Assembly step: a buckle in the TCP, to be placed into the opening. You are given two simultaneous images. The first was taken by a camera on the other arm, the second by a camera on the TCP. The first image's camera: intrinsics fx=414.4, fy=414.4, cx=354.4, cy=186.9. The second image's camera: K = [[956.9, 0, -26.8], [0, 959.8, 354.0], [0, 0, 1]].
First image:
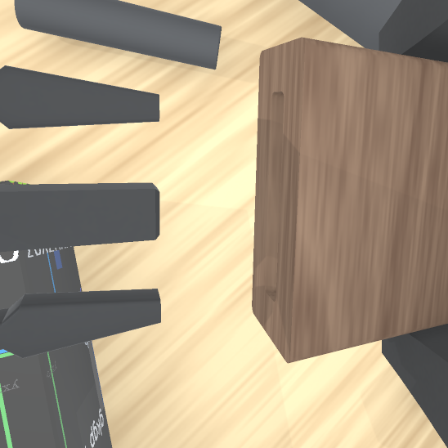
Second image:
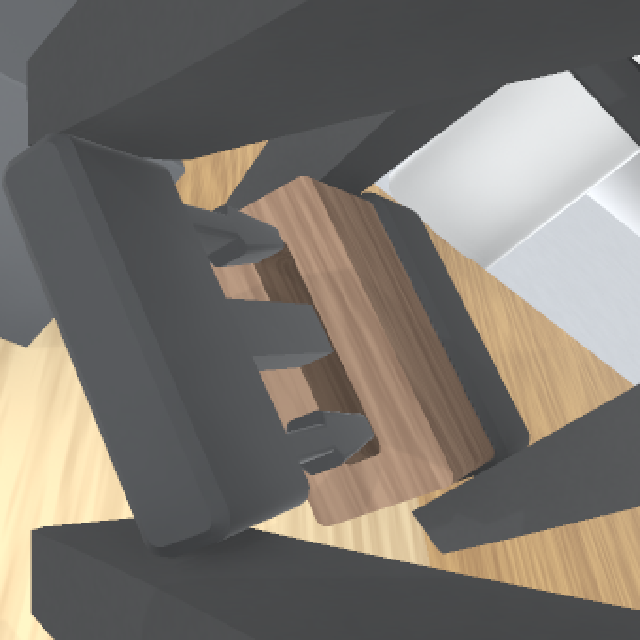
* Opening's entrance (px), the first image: [273, 198]
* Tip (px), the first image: [158, 210]
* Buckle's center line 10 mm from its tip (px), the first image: [56, 214]
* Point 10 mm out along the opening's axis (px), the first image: [203, 201]
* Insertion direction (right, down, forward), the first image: [0.86, -0.02, 0.50]
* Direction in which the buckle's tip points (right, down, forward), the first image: [0.86, -0.02, 0.50]
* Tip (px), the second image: [306, 336]
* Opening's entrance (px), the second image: [314, 350]
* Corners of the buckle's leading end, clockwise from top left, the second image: [243, 242], [275, 225], [375, 437], [339, 451]
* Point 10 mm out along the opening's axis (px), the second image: [289, 351]
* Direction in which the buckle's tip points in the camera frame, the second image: [0.60, -0.02, 0.80]
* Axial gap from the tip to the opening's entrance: 16 mm
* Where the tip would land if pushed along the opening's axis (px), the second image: [345, 336]
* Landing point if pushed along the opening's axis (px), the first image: [284, 204]
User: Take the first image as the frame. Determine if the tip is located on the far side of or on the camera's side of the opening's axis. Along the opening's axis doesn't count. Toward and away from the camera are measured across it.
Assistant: Camera's side
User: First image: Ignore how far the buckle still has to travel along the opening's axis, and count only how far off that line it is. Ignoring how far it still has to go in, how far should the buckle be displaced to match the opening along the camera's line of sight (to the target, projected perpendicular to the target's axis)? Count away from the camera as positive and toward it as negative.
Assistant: +4 mm
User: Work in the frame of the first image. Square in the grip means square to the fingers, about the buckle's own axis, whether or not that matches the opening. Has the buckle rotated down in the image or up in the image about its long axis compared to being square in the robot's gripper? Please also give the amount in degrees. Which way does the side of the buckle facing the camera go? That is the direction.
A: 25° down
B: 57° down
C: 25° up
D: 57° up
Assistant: C
